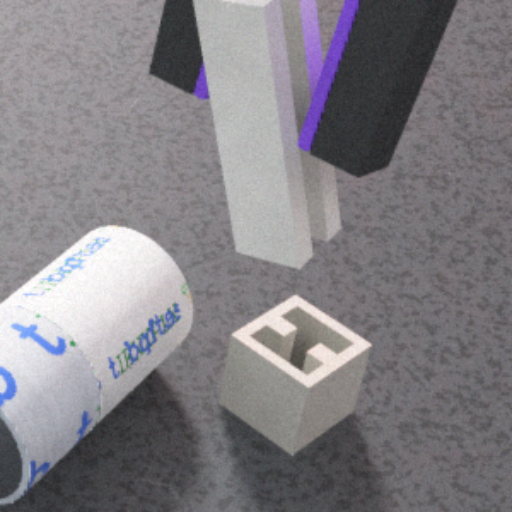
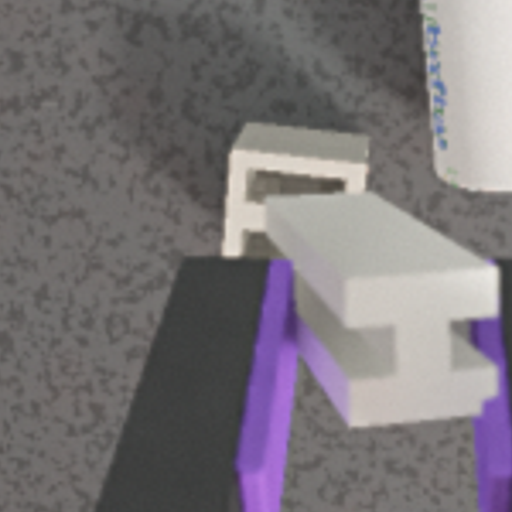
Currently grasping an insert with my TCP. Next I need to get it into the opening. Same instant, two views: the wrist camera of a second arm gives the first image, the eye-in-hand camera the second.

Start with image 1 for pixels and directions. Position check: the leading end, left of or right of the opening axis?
Left
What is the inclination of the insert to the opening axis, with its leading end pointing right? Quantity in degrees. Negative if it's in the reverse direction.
+16.9
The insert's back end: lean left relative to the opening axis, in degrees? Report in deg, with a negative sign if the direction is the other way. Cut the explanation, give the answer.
+16.9
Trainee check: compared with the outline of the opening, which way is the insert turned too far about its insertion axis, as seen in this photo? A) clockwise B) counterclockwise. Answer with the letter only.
B
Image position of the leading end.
(288, 240)
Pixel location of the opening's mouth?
(302, 339)
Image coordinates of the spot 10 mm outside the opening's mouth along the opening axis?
(312, 295)
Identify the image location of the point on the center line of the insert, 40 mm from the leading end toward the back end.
(256, 11)
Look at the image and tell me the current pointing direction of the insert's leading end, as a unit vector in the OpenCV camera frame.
[0.17, 0.73, 0.66]
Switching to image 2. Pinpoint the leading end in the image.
(319, 247)
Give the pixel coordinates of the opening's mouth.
(292, 221)
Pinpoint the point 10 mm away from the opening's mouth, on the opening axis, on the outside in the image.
(285, 245)
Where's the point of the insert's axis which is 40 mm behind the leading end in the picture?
(409, 334)
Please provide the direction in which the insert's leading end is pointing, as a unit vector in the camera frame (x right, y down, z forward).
[-0.26, -0.02, 0.97]
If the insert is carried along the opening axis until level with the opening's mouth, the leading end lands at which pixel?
(329, 198)
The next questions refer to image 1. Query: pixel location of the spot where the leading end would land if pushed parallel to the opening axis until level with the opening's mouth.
(268, 334)
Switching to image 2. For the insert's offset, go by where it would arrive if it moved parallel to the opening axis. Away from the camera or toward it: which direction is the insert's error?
Toward the camera.
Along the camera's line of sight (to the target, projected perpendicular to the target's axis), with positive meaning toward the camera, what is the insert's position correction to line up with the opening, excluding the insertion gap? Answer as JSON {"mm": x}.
{"mm": -4}
